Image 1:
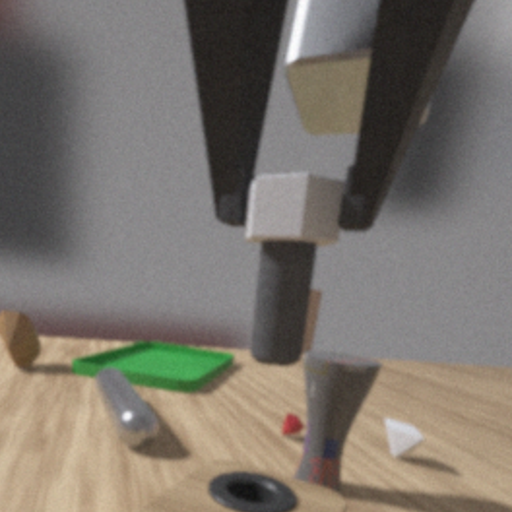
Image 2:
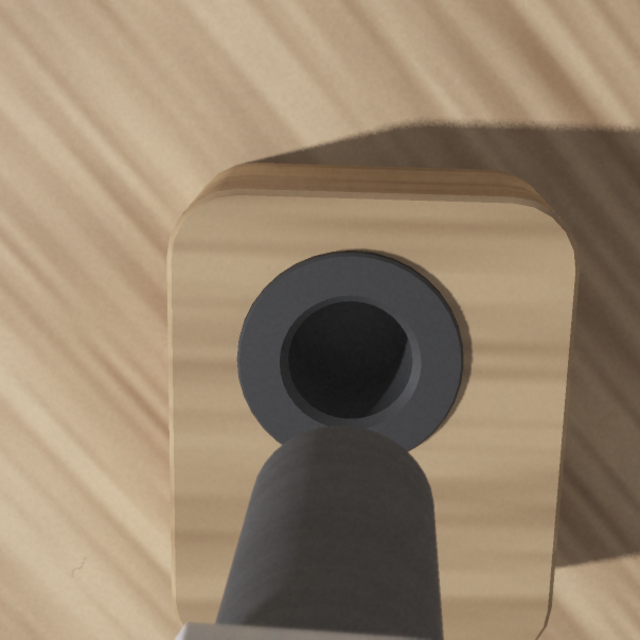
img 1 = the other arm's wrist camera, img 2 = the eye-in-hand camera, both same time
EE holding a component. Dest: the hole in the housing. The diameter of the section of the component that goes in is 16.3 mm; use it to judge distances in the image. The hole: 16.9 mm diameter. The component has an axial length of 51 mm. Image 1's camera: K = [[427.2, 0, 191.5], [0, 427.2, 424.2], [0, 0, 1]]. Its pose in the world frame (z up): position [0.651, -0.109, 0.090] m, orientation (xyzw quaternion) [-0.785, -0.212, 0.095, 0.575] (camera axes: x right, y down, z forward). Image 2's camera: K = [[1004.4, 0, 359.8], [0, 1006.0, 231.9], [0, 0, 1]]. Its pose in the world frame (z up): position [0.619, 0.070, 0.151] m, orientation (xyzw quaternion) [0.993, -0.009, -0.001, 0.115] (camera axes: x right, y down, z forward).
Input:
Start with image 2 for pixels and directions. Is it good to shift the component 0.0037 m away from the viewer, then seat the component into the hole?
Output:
Yes. It's already straight, so go ahead.
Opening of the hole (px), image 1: (252, 489)
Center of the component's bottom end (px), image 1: (274, 362)
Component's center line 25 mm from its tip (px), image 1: (284, 280)
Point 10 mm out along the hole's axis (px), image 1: (256, 463)
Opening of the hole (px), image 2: (350, 363)
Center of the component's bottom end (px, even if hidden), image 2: (343, 499)
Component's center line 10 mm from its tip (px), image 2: (337, 561)
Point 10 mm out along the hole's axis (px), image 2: (349, 392)
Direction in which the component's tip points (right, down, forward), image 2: [0.03, -0.24, 0.97]
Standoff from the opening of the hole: 0.0442 m
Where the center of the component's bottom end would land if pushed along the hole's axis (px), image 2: (348, 337)
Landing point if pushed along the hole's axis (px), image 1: (255, 485)
